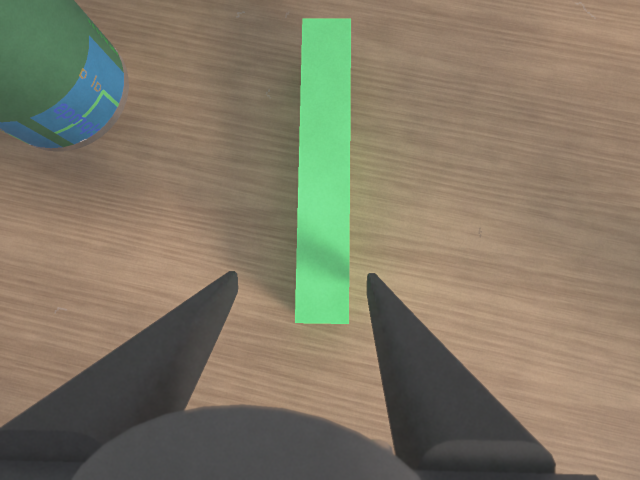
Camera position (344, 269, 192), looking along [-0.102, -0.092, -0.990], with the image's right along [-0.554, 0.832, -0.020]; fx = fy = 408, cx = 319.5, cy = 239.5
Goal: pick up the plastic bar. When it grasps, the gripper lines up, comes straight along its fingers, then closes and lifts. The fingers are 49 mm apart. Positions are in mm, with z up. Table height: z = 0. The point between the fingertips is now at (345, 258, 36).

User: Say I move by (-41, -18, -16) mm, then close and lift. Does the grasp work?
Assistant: Yes.

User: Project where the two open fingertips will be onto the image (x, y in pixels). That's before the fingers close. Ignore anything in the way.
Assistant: (266, 180) and (379, 182)

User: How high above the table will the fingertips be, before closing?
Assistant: 20 mm

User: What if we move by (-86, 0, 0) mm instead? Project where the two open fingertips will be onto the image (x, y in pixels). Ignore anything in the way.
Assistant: (360, 102) and (483, 103)

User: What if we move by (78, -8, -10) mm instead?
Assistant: (111, 438) and (236, 440)

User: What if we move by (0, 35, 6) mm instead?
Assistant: (312, 334) and (450, 336)
